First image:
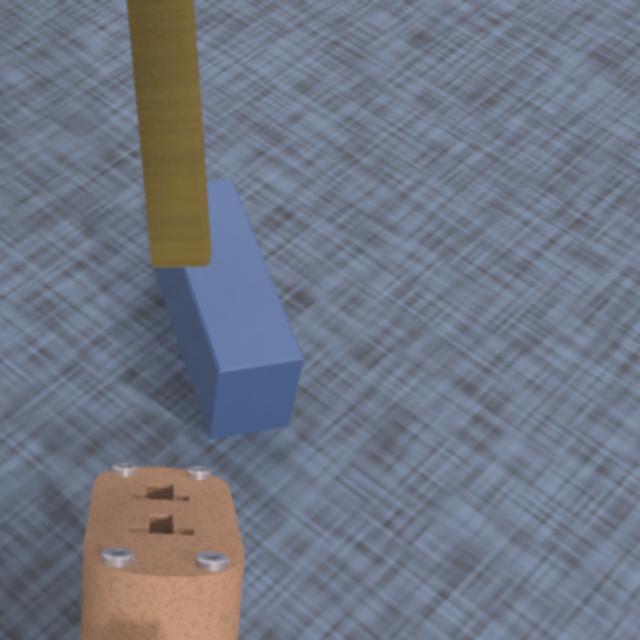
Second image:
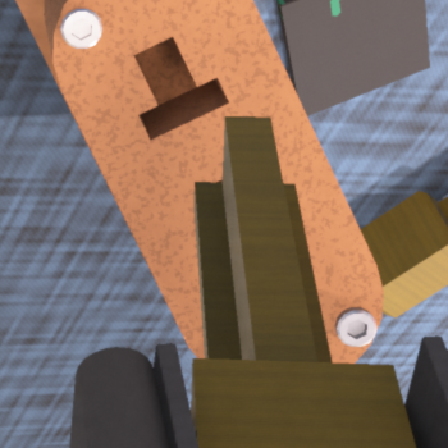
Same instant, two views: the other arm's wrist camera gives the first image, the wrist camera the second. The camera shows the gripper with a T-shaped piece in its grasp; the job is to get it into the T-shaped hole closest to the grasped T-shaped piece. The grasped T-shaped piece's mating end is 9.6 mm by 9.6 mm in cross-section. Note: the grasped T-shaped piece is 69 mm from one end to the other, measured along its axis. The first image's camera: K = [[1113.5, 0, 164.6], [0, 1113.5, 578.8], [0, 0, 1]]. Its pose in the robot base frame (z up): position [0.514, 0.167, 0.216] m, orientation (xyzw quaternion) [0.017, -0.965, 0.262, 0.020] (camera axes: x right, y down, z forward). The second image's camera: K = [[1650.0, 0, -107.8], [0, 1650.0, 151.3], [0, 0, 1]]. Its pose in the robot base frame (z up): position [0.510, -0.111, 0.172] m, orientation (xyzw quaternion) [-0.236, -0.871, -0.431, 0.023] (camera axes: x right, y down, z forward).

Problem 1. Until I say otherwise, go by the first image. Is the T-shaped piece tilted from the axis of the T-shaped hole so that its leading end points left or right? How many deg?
right, 8.0°
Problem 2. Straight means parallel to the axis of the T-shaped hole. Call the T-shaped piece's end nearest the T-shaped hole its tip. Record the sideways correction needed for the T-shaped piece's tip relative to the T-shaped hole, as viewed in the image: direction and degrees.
Left, 8.0°
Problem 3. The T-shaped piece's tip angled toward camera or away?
away
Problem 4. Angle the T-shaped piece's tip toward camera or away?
toward
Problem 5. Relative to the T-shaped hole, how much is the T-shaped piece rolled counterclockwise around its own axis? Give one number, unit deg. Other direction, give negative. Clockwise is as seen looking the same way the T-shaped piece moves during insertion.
-25.6
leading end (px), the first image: (189, 260)
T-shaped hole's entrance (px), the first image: (160, 491)
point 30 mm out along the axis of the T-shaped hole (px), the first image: (168, 324)
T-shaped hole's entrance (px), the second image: (171, 84)
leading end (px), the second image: (245, 162)
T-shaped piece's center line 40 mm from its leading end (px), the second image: (277, 379)
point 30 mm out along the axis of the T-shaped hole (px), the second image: (203, 146)
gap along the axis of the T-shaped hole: 40.8 mm
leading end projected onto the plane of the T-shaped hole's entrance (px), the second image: (194, 74)
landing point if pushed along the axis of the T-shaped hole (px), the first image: (176, 492)
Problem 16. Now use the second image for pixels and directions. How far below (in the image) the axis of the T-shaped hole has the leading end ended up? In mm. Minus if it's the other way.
-1.2
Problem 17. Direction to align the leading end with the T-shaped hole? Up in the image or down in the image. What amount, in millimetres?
down, 1.2 mm
